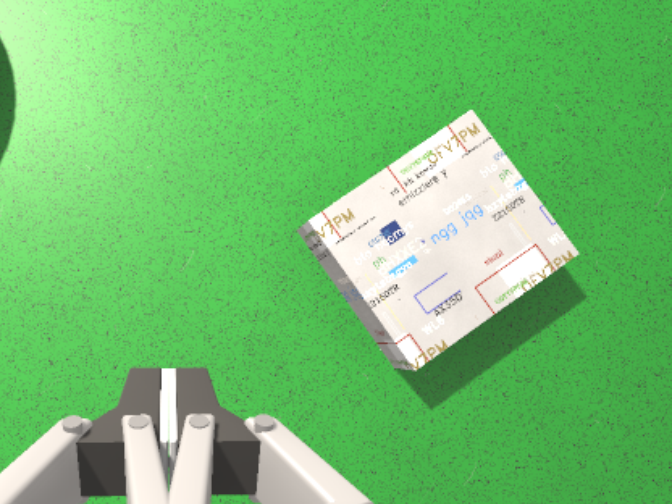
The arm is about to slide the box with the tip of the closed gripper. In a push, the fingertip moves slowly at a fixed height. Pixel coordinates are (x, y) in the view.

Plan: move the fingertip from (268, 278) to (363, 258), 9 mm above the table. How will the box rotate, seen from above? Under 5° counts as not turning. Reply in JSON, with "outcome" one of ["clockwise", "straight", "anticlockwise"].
{"outcome": "straight"}
